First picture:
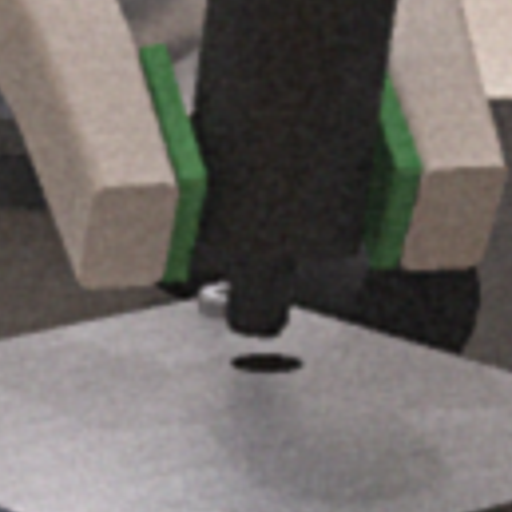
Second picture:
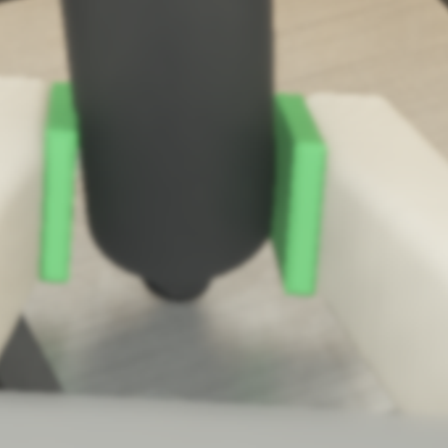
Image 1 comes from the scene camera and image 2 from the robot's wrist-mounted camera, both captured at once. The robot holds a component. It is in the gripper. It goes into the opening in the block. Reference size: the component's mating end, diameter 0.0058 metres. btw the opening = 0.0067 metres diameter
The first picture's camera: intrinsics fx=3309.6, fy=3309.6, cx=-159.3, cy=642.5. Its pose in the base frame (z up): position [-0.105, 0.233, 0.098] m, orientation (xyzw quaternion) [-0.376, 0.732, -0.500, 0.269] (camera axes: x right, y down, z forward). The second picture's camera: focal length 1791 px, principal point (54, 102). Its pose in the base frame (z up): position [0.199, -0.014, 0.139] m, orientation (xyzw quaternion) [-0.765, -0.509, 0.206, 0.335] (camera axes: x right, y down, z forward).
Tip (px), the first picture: (254, 331)
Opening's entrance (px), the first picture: (266, 363)
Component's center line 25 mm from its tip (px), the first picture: (294, 52)
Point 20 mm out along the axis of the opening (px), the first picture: (273, 140)
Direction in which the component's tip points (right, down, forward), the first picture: [-0.10, 0.94, 0.33]
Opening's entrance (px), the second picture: (176, 274)
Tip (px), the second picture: (185, 276)
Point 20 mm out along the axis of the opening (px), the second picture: (193, 115)
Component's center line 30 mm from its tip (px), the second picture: (168, 22)
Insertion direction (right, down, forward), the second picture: [-0.02, 0.72, 0.69]
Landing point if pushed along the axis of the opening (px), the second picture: (183, 293)
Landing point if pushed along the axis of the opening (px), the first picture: (253, 356)

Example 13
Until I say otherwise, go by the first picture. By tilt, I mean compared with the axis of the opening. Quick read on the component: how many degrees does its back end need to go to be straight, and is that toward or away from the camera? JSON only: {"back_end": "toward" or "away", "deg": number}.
{"back_end": "toward", "deg": 2}

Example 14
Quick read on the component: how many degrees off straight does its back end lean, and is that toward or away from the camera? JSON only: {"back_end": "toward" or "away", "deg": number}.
{"back_end": "away", "deg": 2}

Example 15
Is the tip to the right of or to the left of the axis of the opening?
Left

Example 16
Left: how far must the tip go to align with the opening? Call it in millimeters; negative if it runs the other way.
-1

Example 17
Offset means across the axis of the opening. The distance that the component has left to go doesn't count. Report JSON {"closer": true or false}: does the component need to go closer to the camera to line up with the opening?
{"closer": true}

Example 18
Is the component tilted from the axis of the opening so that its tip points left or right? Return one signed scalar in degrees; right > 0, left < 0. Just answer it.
-6

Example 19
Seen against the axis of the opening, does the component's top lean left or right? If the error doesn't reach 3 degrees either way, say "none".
Right
